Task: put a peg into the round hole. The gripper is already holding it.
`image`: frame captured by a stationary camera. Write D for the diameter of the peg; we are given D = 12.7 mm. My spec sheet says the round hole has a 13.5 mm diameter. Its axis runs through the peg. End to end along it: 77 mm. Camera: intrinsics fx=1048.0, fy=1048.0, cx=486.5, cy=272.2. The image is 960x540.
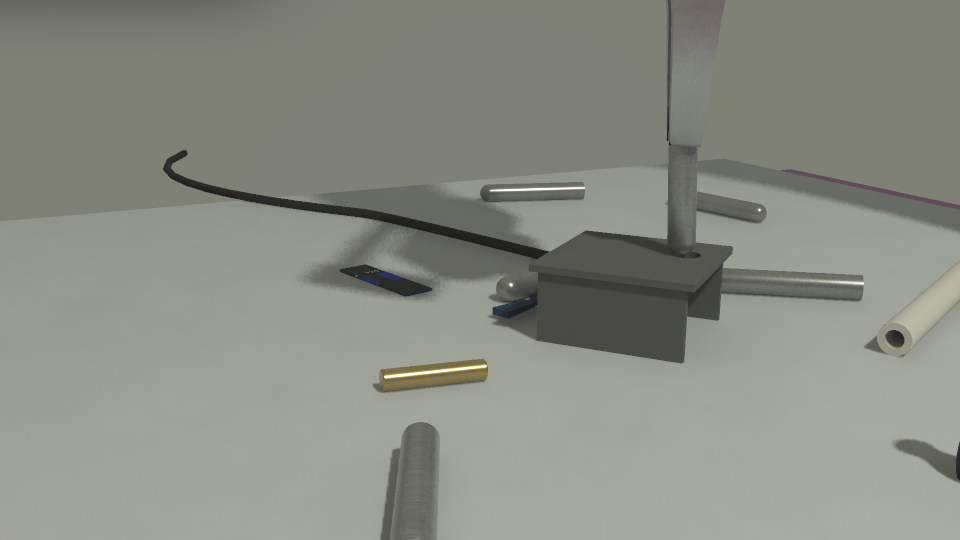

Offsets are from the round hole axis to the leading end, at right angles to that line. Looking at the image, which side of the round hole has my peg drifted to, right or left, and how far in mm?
Left, 2 mm
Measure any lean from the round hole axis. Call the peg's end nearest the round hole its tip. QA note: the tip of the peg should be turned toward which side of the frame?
Left
